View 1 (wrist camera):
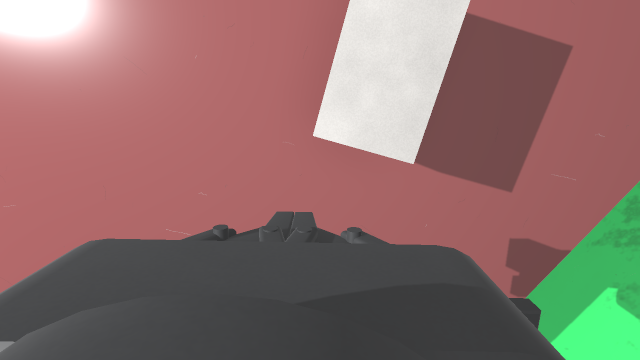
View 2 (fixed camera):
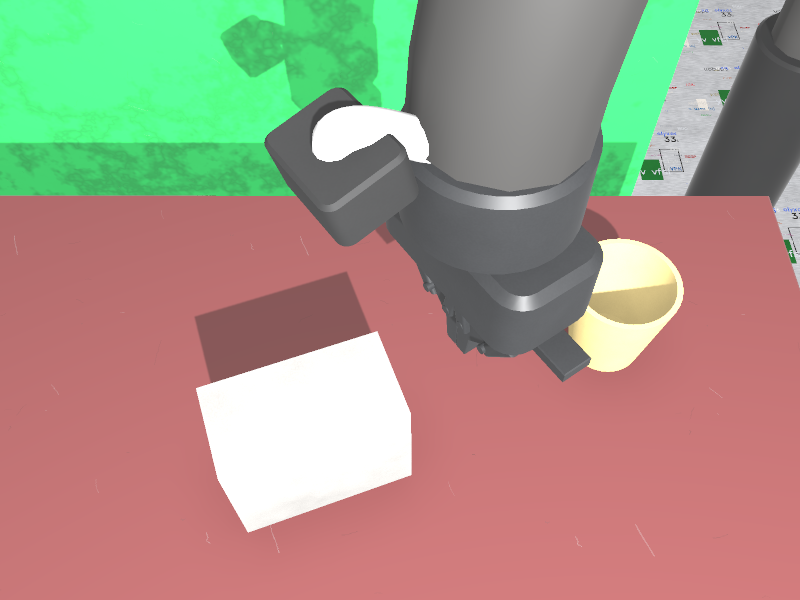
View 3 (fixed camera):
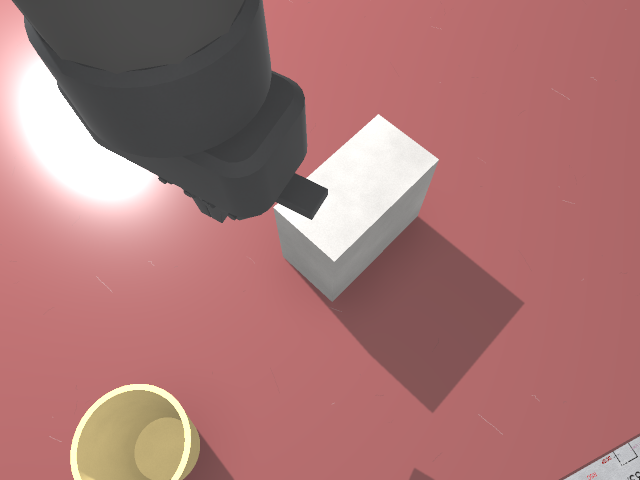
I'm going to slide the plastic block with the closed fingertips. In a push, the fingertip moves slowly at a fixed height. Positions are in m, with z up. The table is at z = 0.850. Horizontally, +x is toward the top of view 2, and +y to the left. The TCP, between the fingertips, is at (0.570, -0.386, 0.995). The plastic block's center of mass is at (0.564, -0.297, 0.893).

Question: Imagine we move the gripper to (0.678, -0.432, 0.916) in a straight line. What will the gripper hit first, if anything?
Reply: Nothing
